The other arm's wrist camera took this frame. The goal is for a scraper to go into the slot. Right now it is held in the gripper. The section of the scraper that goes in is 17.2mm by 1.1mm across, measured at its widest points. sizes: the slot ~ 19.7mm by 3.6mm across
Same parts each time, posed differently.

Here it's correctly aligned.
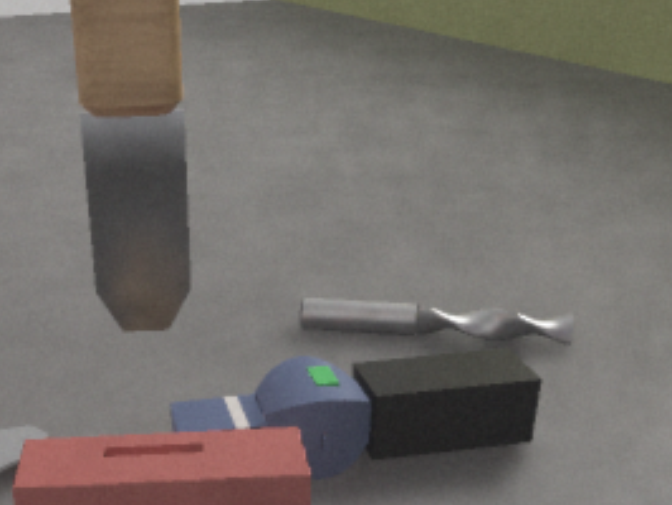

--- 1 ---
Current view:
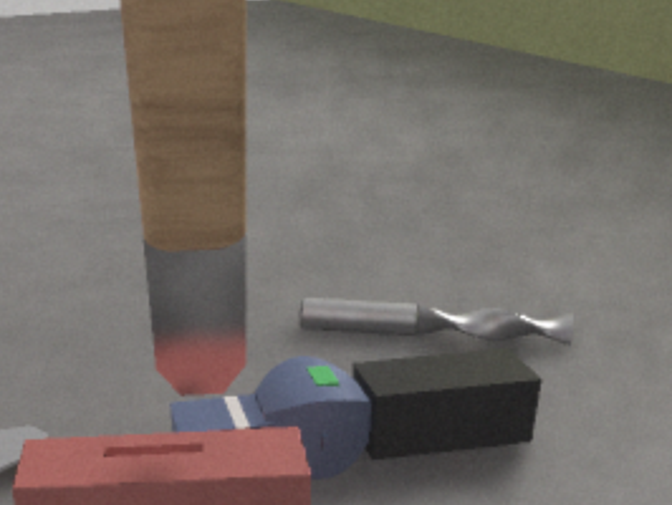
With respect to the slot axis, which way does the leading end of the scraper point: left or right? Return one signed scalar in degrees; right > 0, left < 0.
1.2

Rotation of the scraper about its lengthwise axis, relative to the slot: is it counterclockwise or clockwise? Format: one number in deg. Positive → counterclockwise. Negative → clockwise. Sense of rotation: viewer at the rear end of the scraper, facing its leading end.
0.0

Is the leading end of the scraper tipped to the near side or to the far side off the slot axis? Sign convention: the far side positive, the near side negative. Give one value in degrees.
20.3

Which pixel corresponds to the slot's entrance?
(153, 449)

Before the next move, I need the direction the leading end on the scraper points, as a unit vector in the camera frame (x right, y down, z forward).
[0.04, 0.64, 0.77]

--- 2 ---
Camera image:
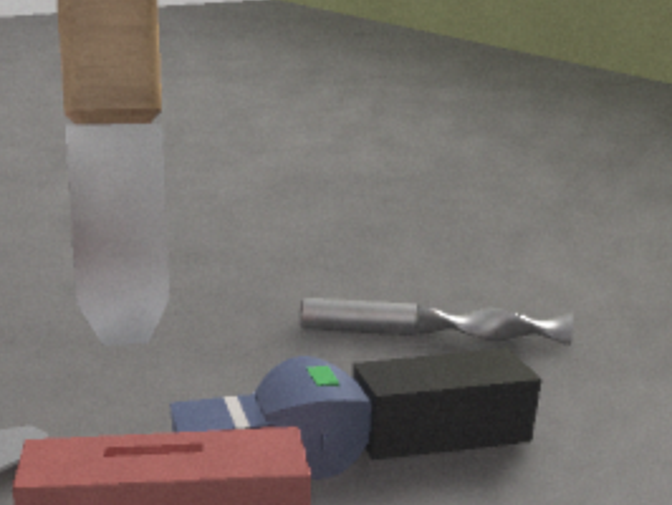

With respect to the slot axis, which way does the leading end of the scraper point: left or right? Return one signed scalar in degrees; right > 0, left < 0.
-1.1

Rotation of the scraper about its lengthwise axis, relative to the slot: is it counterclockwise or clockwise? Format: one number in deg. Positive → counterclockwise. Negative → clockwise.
10.4

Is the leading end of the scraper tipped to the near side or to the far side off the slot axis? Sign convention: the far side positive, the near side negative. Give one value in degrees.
-15.9

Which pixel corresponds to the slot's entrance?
(153, 449)

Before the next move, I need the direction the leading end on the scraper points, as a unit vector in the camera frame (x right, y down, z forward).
[0.04, 0.97, 0.24]
